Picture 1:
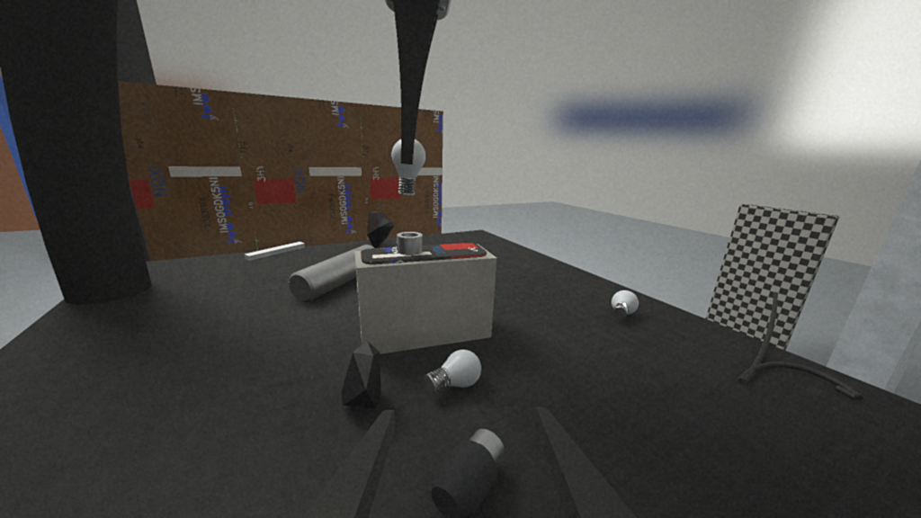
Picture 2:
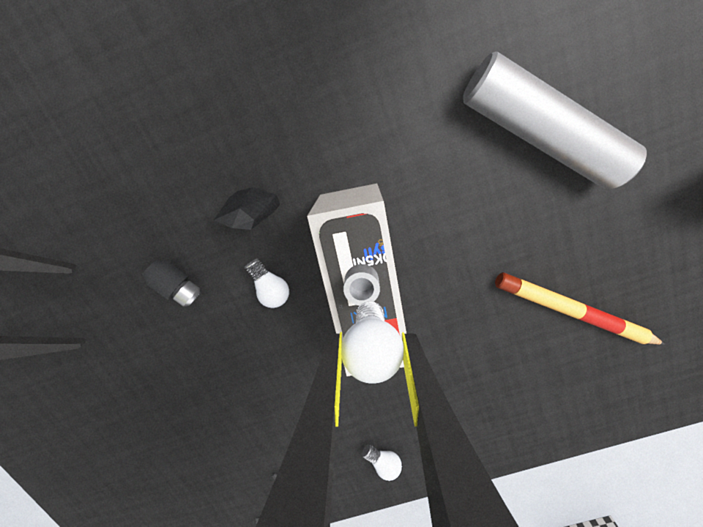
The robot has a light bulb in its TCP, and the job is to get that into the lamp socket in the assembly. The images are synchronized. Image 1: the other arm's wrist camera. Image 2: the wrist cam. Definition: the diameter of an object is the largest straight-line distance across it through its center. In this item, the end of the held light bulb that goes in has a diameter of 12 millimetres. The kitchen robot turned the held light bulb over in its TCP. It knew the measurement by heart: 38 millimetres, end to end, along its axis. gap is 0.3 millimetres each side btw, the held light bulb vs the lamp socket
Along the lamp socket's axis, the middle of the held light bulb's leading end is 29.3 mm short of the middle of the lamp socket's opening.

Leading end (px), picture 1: (406, 193)
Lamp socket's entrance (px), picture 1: (409, 234)
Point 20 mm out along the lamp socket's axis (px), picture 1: (409, 207)
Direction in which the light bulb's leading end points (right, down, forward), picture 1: [-0.11, 0.94, 0.31]
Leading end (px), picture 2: (369, 312)
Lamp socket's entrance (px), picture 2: (361, 289)
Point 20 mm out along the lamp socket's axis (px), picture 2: (362, 306)
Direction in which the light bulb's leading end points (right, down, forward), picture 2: [0.00, -0.42, 0.91]
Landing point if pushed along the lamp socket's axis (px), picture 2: (368, 286)
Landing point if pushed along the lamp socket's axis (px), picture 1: (407, 233)

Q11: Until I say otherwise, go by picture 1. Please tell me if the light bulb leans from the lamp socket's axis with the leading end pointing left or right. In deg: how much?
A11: Left, 4.6°

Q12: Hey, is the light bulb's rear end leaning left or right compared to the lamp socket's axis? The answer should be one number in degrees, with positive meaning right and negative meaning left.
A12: 4.6

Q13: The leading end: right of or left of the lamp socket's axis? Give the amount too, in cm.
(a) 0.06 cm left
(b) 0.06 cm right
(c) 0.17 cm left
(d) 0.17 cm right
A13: c

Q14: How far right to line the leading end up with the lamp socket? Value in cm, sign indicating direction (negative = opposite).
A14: 0.17

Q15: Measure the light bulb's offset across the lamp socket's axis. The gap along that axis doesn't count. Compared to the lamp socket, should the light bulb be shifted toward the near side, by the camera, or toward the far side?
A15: Toward the near side, 3.3 mm.

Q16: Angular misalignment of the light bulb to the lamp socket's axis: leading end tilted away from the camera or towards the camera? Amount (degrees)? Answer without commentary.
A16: Towards, 0.2°

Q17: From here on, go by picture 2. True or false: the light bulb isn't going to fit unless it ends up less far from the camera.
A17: False

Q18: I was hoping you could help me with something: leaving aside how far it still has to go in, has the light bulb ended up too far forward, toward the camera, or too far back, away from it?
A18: forward
